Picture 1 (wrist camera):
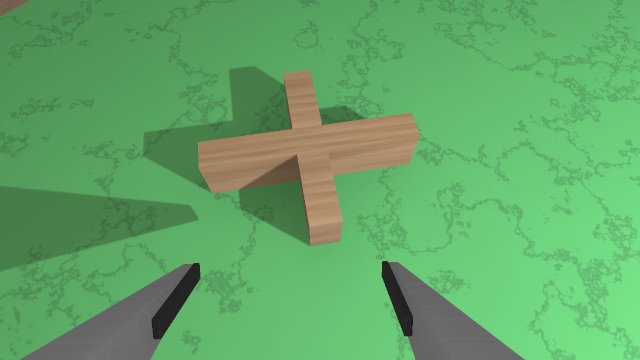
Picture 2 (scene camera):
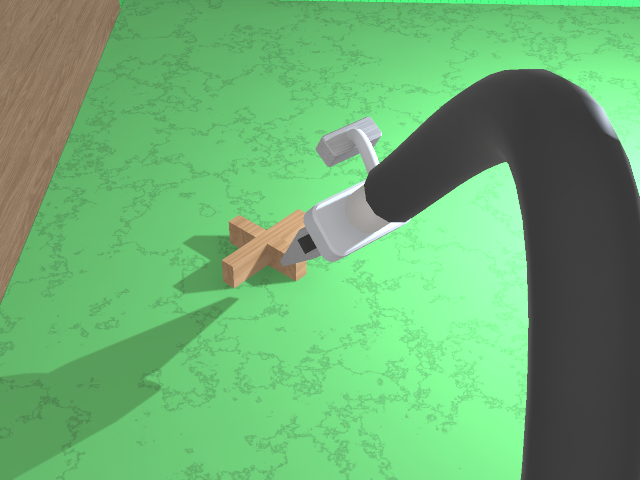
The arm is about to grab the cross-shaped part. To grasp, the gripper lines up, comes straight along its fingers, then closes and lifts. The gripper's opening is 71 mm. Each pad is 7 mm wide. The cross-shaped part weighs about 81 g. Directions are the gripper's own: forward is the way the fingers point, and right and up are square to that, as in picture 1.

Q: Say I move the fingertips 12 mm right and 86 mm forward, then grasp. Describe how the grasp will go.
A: It's held firmly, and lifts cleanly.

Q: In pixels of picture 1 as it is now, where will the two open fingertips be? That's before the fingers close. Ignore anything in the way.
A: [262, 208] and [378, 207]
